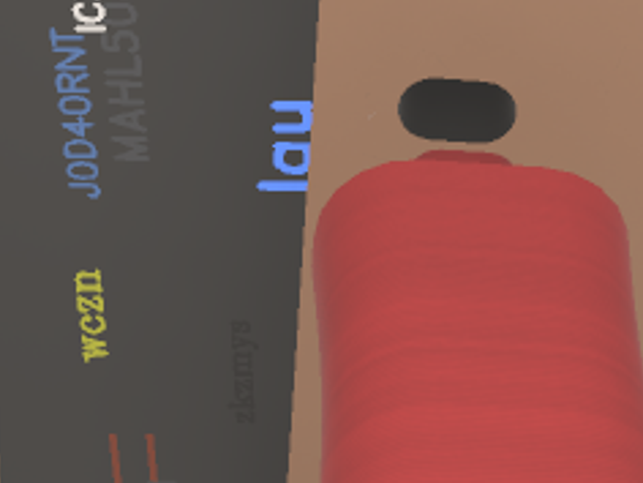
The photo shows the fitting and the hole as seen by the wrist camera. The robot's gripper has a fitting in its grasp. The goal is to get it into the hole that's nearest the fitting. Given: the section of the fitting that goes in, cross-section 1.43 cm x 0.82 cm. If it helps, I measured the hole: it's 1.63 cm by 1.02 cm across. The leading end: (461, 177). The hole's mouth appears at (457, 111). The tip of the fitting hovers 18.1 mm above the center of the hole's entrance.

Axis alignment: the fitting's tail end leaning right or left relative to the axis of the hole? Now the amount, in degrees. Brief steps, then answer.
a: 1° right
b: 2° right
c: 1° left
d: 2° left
Leading end at (461, 177)
30 mm back along its center line: (477, 335)
If it were straight, that would be at (468, 346)
The difference has a component of 9.4 px right
At about 9.34 px/mm, that's 9.4 / 9.34 = 1.0 mm
Its tail end leans asin(1.0 / 30) = 2° that way, so its leading end points left
Final answer: b
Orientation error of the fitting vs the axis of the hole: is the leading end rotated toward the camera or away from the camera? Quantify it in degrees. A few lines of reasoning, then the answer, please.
If it were straight, the fitting would be seen about 37° from end-on
It's seen about 34° from end-on
Its tail end leans 37 - 34 = 3° toward the camera, so its leading end points away from the camera
Final answer: away, 3°
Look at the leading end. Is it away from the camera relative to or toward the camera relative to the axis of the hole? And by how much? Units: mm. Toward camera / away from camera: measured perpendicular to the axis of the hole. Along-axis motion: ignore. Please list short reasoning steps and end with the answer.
Leading end at (461, 177), hole at (457, 111)
Gap along the axis ≈ 18.1 mm
Pushed straight in, it lands at (458, 96)
Its miss has a component of 14.3 px toward the camera
Scale that way ≈ 6.14 px/mm
Offset = 14.3 / 6.14 = 2.3 mm
Final answer: toward, 2.3 mm
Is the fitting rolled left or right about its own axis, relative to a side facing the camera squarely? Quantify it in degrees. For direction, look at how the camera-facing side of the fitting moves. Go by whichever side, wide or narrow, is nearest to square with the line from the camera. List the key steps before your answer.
Across its leading end, its midline runs from (408, 173) to (514, 180)
Square to the camera, that would run from (408, 182) to (515, 172)
So it's rolled about 11° right
Final answer: right, 11°
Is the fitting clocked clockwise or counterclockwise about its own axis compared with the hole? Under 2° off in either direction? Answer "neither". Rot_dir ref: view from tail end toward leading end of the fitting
neither
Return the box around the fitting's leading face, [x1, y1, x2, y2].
[408, 149, 515, 204]
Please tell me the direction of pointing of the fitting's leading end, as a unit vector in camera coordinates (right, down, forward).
[-0.03, -0.41, 0.91]
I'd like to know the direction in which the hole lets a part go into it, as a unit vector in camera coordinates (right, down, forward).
[0.00, -0.46, 0.89]
